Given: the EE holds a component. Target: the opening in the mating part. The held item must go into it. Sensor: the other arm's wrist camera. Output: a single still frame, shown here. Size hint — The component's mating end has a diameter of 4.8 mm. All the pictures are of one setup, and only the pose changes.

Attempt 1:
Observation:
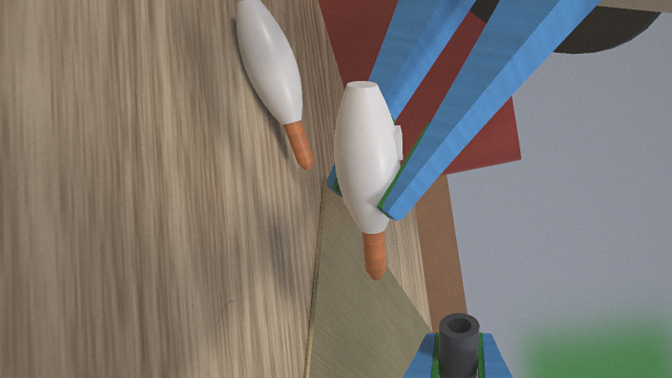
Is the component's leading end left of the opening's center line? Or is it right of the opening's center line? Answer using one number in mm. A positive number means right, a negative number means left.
-17.8
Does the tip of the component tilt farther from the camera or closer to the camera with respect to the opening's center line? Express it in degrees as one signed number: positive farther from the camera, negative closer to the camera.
+1
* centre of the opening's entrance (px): (459, 325)
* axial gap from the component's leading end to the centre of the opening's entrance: 0.2 mm

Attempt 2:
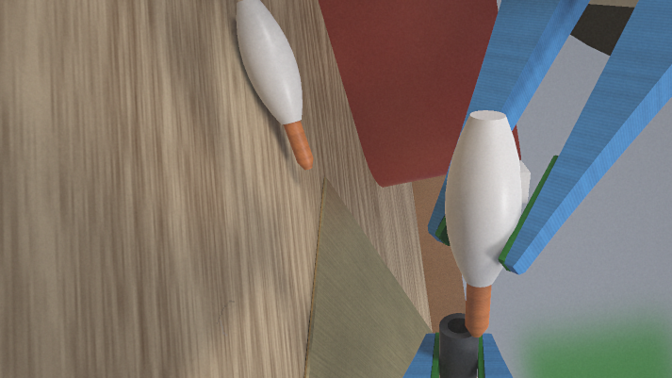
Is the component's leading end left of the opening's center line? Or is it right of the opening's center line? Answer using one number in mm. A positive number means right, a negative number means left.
+3.5
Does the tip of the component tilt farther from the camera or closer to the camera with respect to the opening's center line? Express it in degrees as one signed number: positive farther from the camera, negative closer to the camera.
0
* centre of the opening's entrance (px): (459, 325)
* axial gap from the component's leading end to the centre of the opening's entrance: 0.2 mm

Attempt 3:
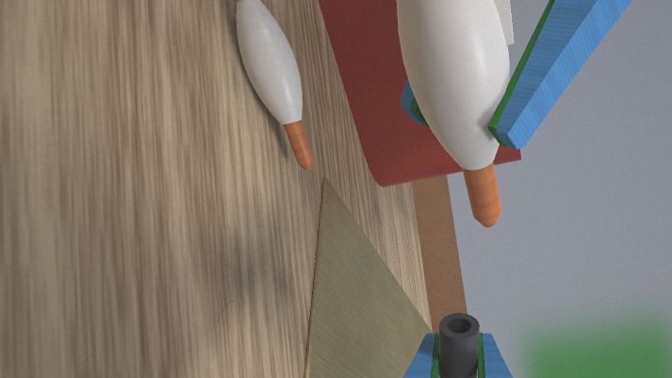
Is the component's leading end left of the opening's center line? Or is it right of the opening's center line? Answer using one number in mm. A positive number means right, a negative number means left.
+4.7
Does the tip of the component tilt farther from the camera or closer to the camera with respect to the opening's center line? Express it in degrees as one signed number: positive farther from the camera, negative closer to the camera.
+17
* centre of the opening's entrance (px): (459, 325)
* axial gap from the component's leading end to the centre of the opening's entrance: 26.1 mm

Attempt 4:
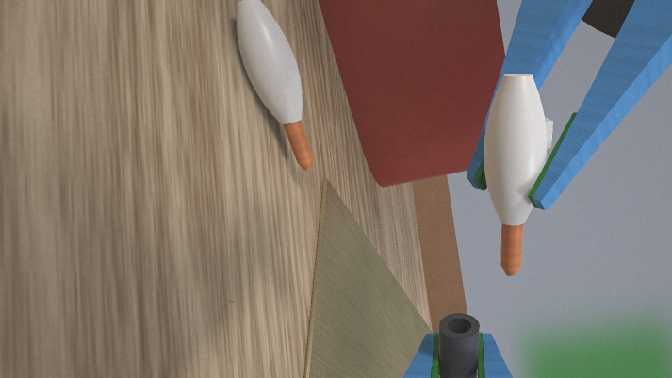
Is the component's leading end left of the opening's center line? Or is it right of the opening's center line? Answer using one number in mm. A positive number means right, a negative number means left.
+10.5
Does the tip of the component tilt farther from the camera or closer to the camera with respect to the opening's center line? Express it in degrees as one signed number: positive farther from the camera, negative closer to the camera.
-5
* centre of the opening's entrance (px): (459, 325)
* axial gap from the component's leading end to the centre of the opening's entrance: 1.9 mm

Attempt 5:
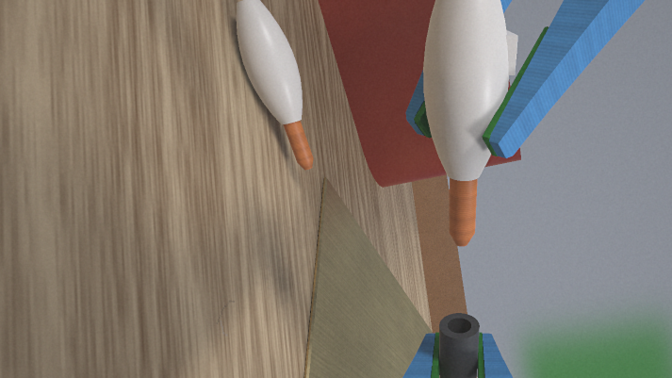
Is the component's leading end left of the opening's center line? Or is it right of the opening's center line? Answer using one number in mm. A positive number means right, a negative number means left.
0.0
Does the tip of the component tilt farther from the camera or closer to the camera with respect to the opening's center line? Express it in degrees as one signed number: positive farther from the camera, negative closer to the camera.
0
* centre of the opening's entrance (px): (459, 325)
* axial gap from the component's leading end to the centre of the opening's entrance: 19.4 mm

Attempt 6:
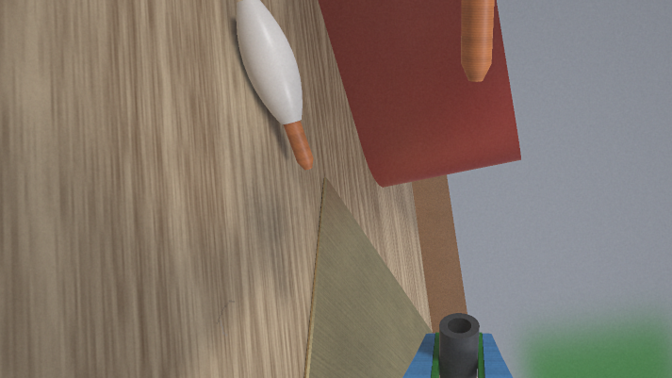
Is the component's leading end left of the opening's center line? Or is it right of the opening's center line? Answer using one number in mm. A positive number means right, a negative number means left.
+1.5
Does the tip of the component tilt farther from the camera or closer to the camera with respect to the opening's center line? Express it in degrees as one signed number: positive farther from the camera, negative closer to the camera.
-1
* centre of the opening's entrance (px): (459, 325)
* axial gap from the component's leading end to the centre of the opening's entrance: 47.4 mm

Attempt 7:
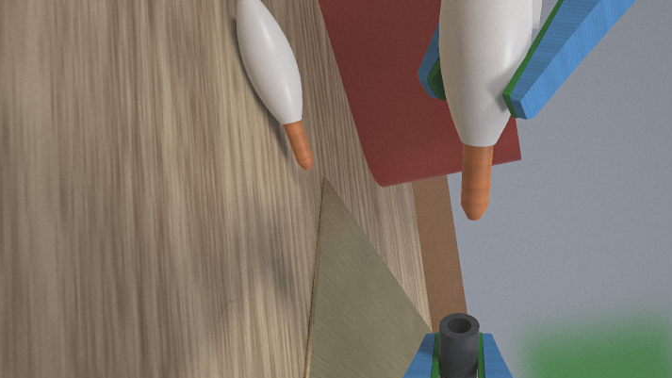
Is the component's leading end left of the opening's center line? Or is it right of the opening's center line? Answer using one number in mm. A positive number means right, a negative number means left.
+2.0
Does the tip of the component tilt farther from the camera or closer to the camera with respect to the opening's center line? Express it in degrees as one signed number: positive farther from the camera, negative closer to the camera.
0
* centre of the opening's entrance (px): (459, 325)
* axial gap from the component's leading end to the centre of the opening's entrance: 26.1 mm

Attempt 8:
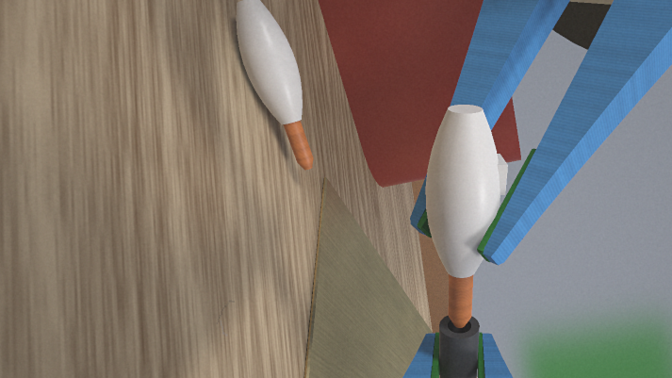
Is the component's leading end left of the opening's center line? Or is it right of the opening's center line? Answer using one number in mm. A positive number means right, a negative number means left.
+0.1
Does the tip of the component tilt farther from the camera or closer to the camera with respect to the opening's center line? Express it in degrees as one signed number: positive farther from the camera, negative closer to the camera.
0
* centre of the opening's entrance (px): (459, 325)
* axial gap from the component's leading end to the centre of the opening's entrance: 0.3 mm
